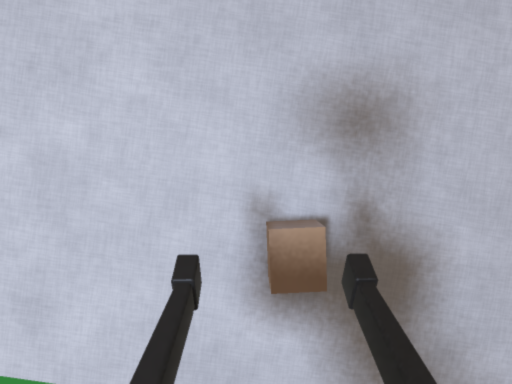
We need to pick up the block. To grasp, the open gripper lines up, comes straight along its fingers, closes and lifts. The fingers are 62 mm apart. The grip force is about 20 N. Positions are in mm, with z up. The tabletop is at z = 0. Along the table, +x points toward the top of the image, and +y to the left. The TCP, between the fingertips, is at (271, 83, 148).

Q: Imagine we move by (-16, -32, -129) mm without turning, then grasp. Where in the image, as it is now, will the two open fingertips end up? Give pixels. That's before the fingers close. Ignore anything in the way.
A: (262, 243) and (339, 243)

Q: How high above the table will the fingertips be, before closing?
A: 19 mm

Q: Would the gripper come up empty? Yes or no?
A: No

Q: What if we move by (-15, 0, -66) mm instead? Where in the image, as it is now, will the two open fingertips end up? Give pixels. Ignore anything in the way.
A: (215, 263) and (314, 262)

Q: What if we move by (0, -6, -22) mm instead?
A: (218, 256) and (343, 256)

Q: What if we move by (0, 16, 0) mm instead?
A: (163, 269) and (307, 268)

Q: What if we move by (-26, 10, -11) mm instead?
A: (183, 316) and (315, 315)

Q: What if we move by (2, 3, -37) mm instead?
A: (204, 245) and (318, 244)

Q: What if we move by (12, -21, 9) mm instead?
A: (248, 246) and (400, 245)

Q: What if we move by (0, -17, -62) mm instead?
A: (243, 240) and (344, 240)
